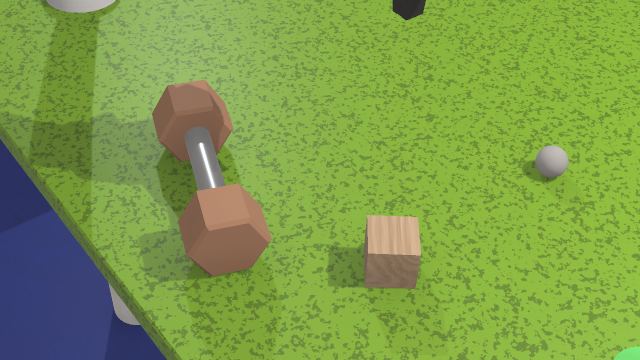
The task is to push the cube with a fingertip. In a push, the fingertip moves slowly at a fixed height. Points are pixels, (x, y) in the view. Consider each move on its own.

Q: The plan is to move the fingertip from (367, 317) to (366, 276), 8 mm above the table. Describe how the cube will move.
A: It slides, and turns clockwise by about 35° (seen from above).

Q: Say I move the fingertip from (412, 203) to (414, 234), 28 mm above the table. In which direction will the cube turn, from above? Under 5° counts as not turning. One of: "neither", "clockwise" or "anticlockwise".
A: clockwise

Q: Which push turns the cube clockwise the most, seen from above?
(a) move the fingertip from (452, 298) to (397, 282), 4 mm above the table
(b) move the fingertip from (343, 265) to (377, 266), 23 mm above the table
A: (a)
